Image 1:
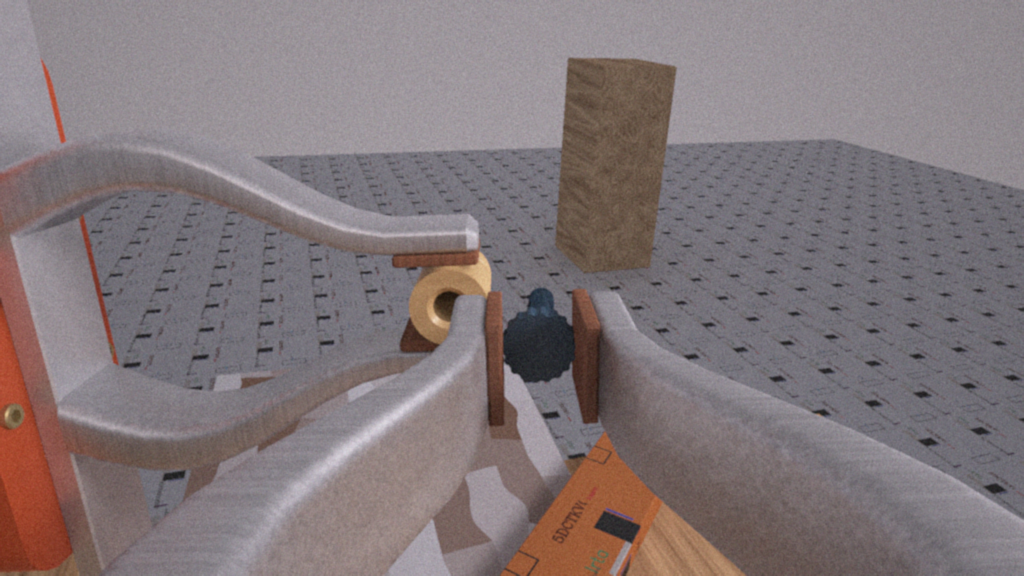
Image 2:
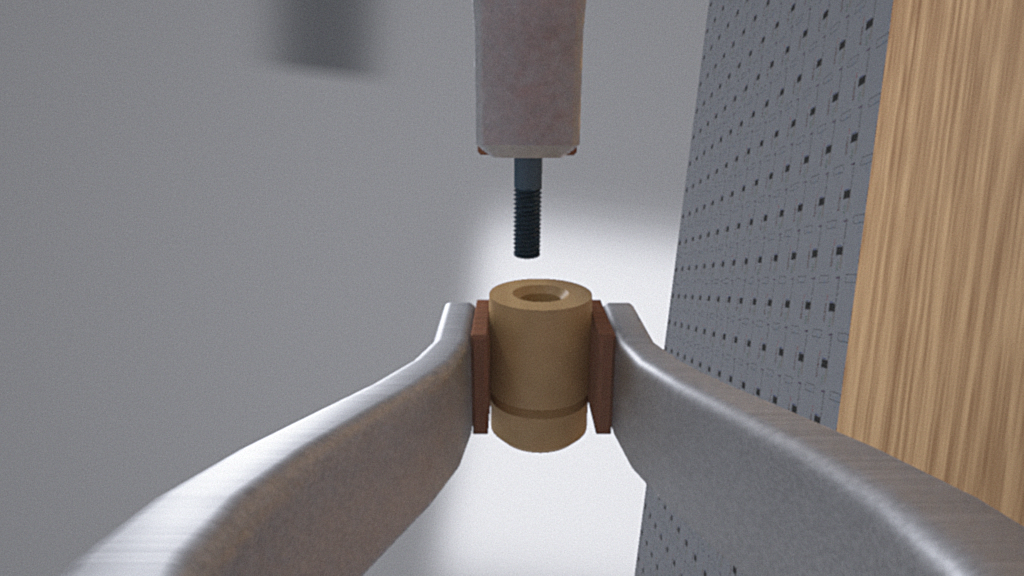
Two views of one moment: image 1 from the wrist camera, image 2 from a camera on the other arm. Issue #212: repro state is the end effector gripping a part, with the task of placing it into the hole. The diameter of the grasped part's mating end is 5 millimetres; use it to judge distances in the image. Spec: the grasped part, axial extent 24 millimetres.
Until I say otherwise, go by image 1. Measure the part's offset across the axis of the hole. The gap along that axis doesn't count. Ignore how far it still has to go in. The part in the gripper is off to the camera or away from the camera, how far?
To the camera, 3.2 mm.
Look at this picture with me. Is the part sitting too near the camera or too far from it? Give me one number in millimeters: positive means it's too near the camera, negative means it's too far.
+3.2 mm
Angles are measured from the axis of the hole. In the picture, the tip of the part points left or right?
right
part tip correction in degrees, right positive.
-4.0
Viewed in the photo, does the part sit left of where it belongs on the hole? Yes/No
No
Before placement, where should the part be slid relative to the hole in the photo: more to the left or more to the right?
It should be slid more to the left.
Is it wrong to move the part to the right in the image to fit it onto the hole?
Yes
